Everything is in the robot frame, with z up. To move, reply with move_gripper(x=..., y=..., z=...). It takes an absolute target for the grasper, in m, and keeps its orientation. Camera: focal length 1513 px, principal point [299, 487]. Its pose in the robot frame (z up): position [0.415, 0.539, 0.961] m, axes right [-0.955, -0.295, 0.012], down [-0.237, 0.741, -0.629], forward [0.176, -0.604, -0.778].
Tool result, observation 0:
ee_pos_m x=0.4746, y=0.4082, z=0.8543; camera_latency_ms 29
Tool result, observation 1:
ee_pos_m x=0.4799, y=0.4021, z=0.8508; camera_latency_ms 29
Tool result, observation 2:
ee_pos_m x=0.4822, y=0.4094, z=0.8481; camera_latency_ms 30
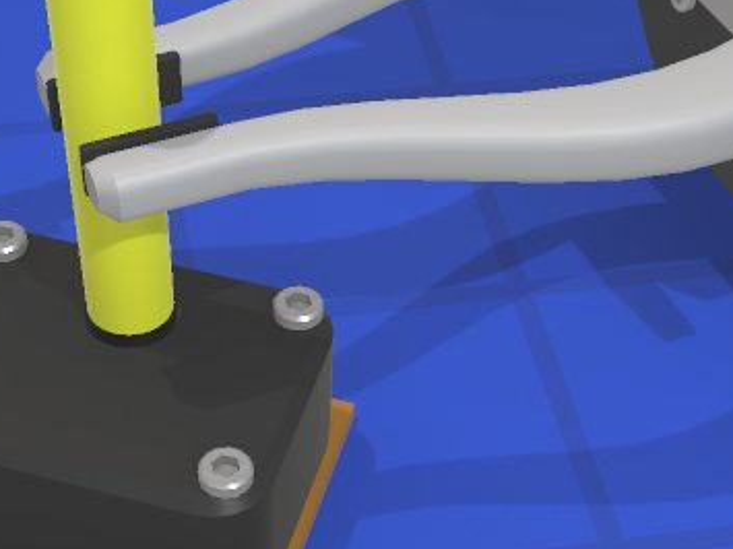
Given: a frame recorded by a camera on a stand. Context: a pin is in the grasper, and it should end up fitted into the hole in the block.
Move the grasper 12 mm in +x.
move_gripper(x=0.4942, y=0.4094, z=0.8481)
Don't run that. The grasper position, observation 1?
x=0.4799, y=0.4021, z=0.8508
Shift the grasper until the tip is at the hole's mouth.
move_gripper(x=0.4822, y=0.4094, z=0.8480)
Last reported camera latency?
30 ms
